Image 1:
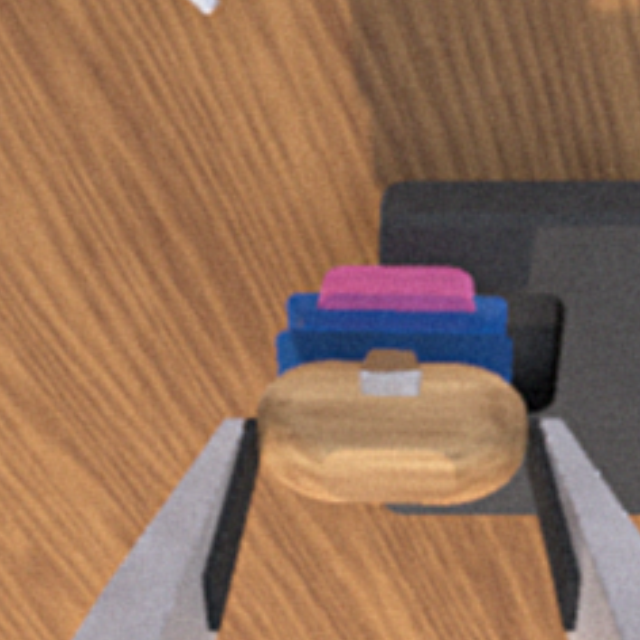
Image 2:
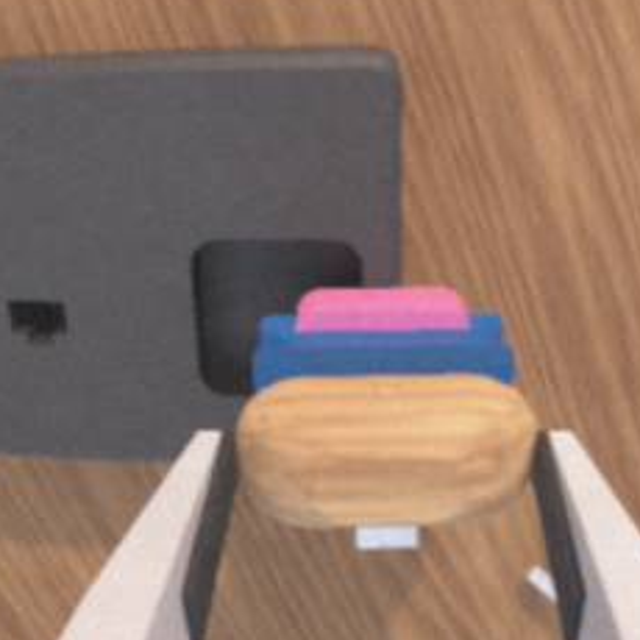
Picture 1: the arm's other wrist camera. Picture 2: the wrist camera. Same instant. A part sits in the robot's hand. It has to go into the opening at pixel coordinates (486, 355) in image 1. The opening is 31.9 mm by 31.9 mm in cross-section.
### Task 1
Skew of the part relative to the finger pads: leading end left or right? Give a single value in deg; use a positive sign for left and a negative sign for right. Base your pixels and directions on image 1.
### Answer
-2
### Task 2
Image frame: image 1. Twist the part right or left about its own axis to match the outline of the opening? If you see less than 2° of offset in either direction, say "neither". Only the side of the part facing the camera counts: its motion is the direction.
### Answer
neither
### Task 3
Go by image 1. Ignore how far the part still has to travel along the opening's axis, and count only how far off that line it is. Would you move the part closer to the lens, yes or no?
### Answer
No
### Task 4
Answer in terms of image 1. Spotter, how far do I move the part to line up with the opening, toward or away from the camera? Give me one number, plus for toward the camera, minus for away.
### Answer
-9.7 mm
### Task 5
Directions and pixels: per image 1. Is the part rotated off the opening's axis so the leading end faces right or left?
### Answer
Right
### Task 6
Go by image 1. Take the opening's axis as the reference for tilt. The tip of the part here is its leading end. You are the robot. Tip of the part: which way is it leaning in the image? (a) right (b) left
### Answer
a
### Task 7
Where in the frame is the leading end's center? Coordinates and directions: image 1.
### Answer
[398, 326]
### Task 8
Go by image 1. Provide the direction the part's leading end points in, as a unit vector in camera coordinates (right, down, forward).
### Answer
[0.04, -0.48, 0.88]
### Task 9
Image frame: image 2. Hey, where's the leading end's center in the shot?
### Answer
[380, 361]
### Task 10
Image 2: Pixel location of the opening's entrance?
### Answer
[278, 321]
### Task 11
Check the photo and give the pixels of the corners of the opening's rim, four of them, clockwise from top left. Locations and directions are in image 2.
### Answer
[188, 239], [362, 239], [364, 397], [201, 395]
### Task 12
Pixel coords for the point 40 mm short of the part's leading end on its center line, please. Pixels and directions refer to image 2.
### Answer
[388, 475]
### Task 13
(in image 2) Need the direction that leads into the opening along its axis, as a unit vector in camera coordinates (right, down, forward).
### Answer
[0.00, -0.32, 0.95]
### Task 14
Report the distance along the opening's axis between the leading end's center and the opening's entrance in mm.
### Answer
0.7 mm
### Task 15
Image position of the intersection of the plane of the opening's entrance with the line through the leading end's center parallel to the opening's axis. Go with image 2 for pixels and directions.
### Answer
[380, 359]
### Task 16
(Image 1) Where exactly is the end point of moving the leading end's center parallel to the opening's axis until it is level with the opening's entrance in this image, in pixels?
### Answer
[397, 325]
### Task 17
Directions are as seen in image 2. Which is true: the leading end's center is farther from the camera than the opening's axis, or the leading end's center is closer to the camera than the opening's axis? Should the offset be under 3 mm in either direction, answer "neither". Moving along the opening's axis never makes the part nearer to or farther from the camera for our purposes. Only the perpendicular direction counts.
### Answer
Farther
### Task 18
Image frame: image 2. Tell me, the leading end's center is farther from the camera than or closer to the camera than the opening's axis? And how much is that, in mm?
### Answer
Farther, 4.9 mm
